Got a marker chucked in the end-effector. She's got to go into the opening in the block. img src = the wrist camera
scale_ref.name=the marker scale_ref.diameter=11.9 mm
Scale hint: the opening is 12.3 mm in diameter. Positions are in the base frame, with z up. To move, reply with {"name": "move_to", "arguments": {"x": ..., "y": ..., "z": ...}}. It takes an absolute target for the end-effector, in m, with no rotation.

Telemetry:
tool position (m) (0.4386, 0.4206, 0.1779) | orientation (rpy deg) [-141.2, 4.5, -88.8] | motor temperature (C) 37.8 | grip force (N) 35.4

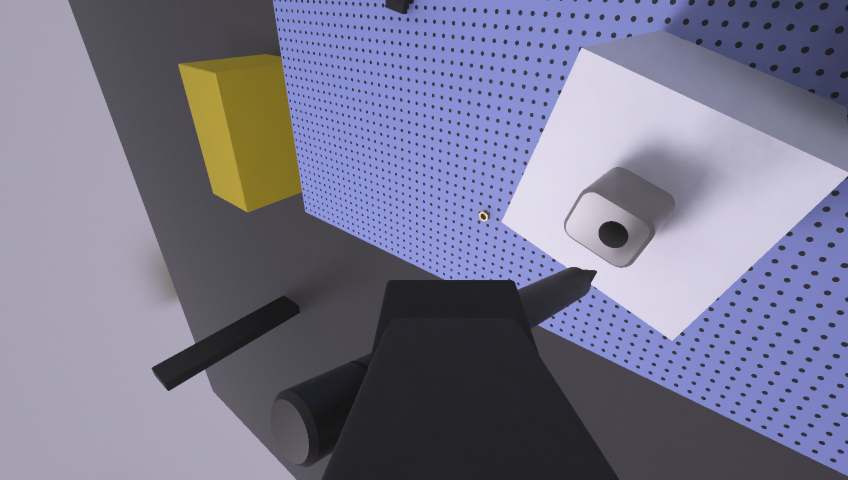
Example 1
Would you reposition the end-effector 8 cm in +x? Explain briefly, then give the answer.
Now at (0.4386, 0.4206, 0.1779)
Move by (0.0800, 0.0000, 0.0000)
x: 0.4386 + 0.0800 = 0.5186
y: 0.4206 + 0.0000 = 0.4206
z: 0.1779 + 0.0000 = 0.1779
Answer: {"name": "move_to", "arguments": {"x": 0.5186, "y": 0.4206, "z": 0.1779}}
